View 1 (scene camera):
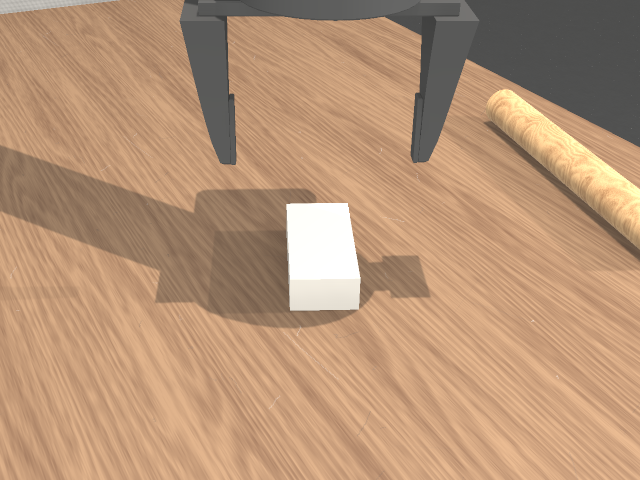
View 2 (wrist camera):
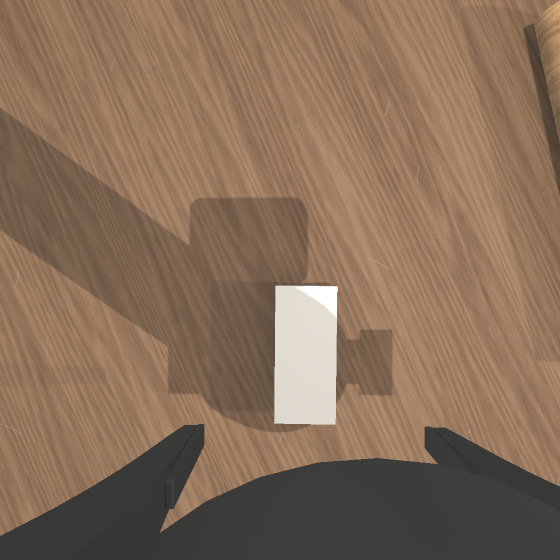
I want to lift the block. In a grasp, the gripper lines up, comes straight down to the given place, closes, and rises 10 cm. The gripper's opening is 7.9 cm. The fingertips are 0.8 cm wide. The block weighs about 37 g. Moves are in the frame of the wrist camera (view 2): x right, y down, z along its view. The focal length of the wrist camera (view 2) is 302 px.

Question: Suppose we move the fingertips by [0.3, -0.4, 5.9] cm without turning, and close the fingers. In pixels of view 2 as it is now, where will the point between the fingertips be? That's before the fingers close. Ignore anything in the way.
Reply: [307, 373]

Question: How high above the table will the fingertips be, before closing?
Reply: 0.9 cm

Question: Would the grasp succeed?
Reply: Yes.
